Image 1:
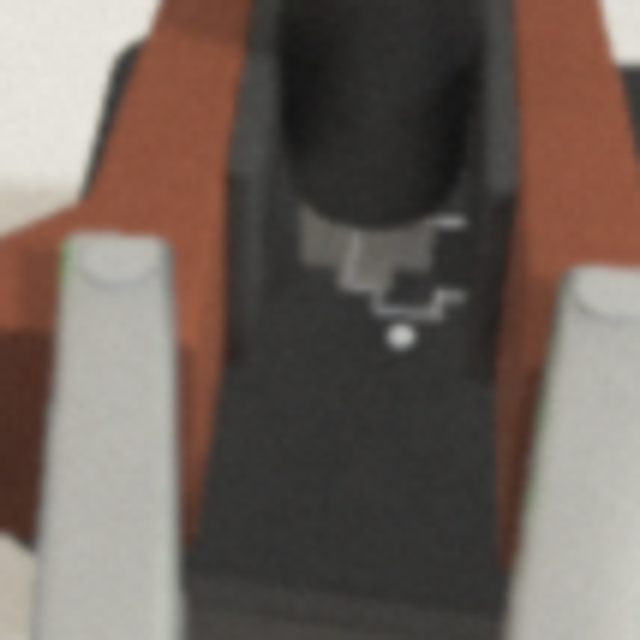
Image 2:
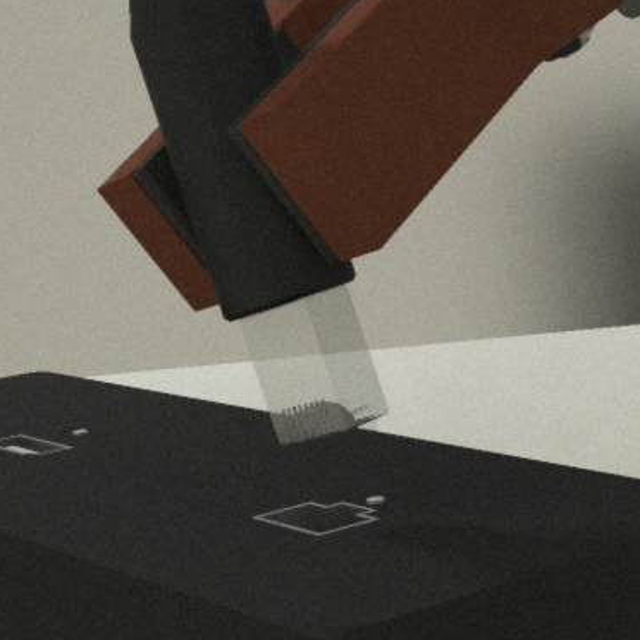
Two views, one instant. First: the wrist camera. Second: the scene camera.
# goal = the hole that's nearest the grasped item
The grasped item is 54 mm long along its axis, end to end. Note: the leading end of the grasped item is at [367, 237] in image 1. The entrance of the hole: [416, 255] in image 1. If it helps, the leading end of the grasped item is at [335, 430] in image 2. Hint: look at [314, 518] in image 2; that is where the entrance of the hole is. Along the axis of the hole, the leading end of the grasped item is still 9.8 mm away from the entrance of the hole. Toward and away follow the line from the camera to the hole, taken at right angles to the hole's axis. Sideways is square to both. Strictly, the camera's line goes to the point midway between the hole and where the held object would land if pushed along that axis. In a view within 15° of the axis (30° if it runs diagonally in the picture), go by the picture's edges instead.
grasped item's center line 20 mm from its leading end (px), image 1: [374, 130]
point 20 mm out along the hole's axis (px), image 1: [371, 174]
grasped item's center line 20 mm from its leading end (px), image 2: [277, 258]
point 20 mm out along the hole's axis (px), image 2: [298, 341]
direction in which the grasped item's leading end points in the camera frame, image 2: [0.32, 0.95, -0.01]
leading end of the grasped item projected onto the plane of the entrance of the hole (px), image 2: [342, 517]
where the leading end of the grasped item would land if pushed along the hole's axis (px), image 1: [389, 274]
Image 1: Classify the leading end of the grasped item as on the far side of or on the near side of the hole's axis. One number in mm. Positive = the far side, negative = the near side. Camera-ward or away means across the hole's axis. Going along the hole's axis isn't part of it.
0
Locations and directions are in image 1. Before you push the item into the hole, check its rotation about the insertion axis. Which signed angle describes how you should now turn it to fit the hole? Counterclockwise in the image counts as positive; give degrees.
-7°
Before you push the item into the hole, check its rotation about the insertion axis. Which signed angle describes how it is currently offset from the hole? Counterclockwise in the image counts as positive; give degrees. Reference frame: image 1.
+7°
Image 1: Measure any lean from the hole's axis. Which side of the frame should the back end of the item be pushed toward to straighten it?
Left
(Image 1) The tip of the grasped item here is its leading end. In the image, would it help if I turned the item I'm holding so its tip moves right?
Yes
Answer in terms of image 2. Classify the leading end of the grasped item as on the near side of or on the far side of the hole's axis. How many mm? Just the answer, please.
1 mm to the near side
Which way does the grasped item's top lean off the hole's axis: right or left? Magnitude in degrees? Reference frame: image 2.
13° left
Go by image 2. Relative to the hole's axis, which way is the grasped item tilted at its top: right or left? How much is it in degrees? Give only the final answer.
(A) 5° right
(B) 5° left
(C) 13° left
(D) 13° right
C
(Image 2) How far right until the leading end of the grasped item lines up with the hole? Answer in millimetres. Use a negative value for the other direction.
-3
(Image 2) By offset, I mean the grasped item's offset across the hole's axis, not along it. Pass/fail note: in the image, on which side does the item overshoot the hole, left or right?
Right
